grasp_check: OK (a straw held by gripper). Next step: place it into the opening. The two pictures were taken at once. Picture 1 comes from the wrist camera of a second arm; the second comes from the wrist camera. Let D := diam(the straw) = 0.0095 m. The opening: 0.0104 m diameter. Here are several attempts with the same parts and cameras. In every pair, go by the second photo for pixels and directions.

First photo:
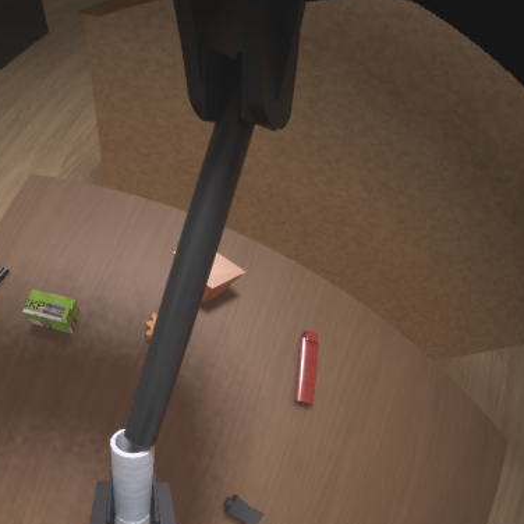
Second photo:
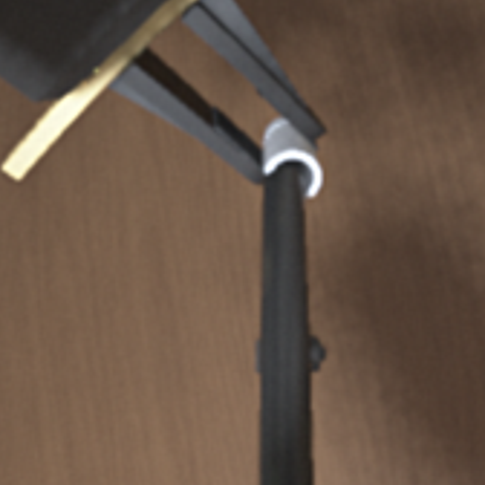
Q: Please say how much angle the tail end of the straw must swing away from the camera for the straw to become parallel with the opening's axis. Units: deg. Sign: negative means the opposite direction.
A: -21
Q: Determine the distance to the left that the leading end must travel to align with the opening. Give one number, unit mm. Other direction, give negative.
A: -2

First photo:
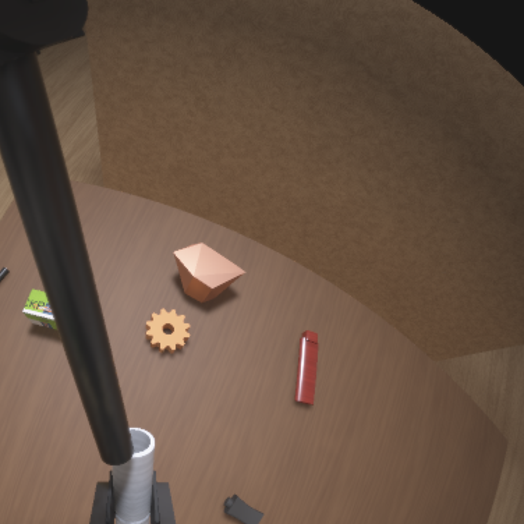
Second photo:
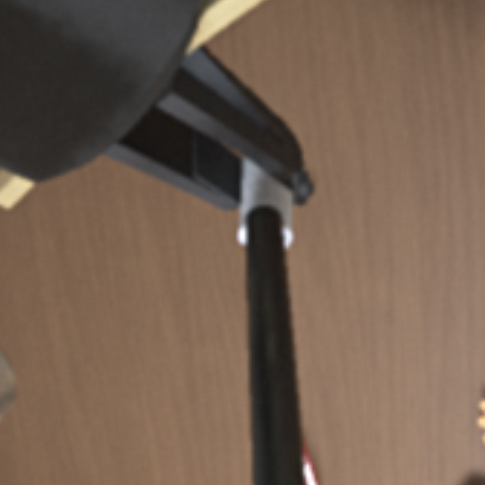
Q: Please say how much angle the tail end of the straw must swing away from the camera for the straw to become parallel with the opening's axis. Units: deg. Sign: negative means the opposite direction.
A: 10
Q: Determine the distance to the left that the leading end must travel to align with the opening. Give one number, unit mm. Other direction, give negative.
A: -1

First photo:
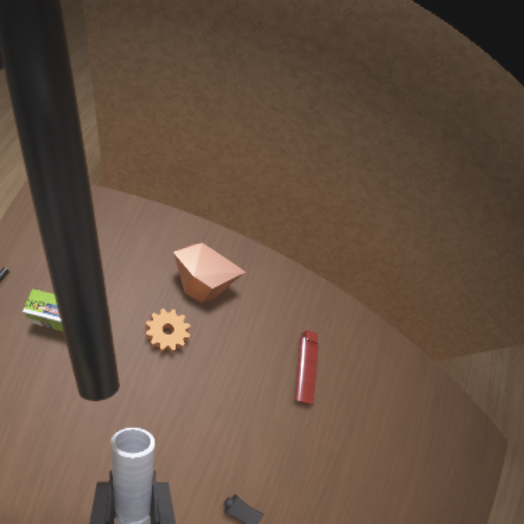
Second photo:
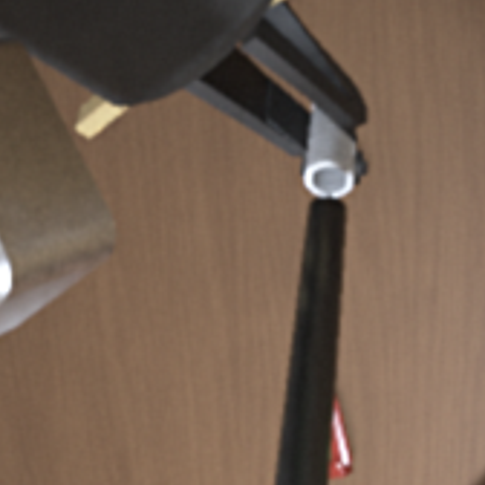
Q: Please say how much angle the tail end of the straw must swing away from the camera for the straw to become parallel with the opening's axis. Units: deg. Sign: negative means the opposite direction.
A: 8
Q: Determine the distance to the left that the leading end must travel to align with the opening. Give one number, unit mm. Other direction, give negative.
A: 0

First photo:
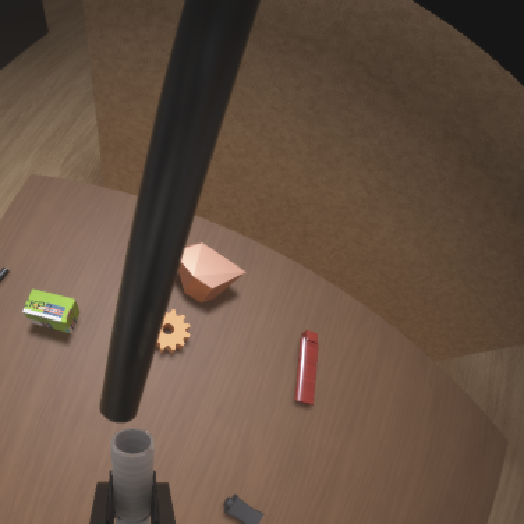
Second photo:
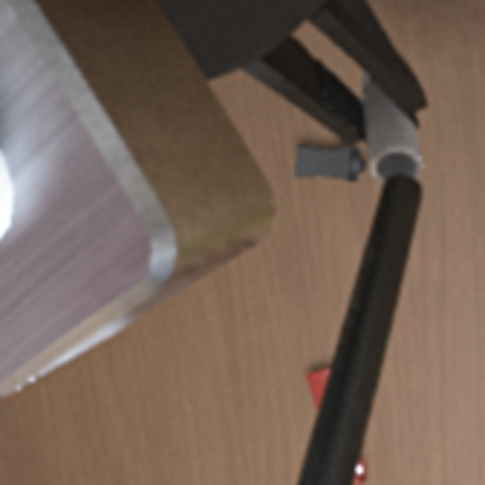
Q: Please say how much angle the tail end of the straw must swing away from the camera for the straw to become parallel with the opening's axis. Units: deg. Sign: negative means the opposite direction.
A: 4
